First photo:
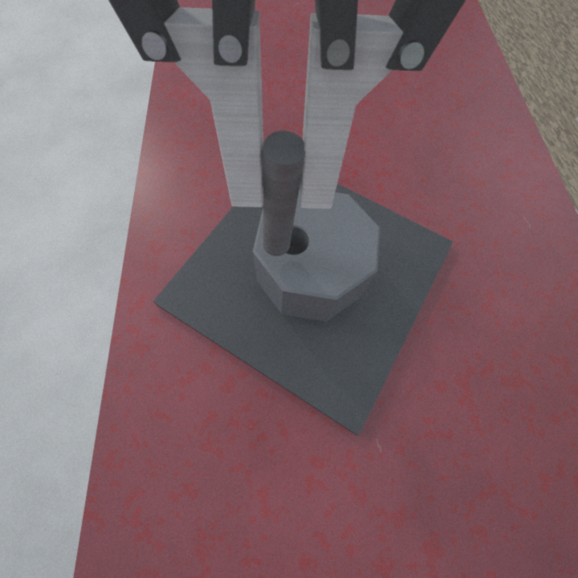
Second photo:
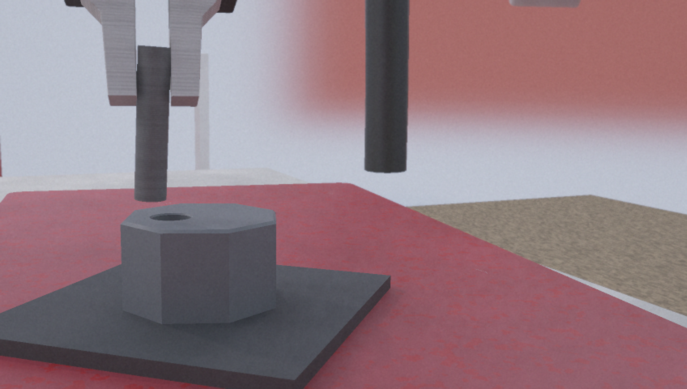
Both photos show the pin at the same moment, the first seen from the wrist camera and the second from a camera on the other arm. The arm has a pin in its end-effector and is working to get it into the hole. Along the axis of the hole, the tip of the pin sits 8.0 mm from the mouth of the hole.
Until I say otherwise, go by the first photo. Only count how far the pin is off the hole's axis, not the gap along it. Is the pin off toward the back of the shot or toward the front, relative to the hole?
Toward the front

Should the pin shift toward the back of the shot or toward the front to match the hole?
Toward the back

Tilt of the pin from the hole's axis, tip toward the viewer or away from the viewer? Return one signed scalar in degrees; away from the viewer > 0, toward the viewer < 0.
2

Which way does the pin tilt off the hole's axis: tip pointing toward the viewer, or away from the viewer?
away

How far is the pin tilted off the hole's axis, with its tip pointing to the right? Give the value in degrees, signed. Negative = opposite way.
-3

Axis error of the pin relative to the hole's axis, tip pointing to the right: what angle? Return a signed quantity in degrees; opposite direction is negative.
-3

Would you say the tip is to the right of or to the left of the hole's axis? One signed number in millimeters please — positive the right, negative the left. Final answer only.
-7

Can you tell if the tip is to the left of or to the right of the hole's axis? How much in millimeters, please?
left, 7 mm
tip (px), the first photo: (276, 244)
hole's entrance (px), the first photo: (293, 239)
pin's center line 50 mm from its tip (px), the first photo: (283, 158)
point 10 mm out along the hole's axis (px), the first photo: (294, 227)
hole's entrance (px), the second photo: (171, 216)
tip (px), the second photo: (150, 198)
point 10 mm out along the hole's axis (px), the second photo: (170, 190)
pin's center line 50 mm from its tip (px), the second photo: (154, 58)
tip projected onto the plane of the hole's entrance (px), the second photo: (150, 220)
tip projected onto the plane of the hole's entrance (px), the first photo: (276, 253)
